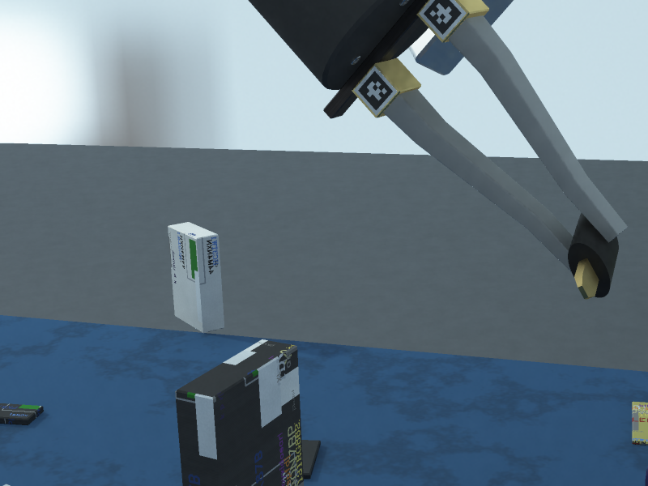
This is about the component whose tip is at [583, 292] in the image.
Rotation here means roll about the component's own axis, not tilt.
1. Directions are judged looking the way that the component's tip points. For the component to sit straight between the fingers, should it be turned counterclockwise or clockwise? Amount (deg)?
20 degrees clockwise
